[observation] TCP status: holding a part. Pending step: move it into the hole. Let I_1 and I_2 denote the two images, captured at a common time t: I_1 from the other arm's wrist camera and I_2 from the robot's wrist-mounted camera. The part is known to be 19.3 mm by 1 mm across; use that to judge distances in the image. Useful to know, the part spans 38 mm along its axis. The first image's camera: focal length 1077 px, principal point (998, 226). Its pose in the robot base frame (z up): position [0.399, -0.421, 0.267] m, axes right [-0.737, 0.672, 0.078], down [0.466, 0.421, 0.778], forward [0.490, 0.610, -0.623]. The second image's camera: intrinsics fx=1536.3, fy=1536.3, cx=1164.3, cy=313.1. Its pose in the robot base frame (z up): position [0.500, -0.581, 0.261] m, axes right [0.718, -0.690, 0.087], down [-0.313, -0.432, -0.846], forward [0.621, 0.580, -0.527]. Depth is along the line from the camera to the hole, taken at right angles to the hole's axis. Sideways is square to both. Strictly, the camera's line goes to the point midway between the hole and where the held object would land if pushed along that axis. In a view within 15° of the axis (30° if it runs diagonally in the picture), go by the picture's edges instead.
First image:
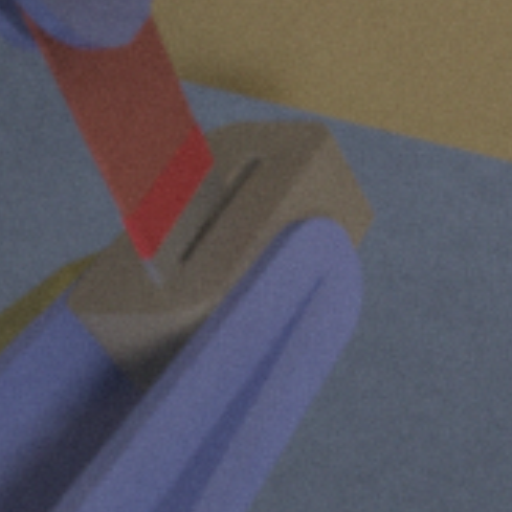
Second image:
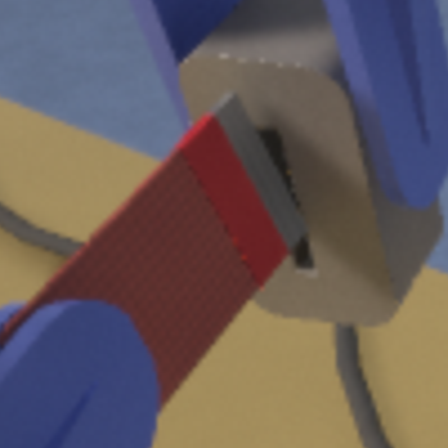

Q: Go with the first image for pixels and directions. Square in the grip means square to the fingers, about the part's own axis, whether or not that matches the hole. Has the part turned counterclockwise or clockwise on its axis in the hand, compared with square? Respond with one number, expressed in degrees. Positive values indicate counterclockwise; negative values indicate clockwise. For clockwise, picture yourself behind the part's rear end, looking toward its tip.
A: 0.6

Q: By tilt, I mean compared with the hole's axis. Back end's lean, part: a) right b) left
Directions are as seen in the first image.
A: a

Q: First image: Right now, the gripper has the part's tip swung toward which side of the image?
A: Left

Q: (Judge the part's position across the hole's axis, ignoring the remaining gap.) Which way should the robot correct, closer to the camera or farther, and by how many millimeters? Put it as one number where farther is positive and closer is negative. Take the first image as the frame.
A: +4.7 mm

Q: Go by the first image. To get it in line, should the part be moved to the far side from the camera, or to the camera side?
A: To the far side from the camera, 4.7 mm.

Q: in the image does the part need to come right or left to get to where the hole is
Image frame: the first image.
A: right

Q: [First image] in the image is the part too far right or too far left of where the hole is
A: too far left

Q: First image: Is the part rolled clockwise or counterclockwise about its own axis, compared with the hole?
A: Counterclockwise

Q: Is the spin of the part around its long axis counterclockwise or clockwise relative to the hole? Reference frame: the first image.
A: Counterclockwise
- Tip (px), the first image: (191, 233)
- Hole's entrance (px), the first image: (218, 205)
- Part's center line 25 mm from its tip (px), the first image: (112, 57)
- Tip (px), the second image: (269, 162)
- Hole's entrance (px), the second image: (287, 203)
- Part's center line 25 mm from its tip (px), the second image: (133, 318)
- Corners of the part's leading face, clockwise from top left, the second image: (227, 90), (236, 91), (308, 229), (299, 228)
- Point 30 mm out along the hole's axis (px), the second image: (154, 383)
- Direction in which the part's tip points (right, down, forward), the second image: [0.12, -0.69, 0.72]
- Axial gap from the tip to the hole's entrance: 0.0008 m
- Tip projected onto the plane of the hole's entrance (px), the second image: (272, 158)
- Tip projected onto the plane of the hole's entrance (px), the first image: (194, 238)

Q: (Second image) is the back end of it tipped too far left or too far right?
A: left

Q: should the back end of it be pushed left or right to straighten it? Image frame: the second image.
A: right
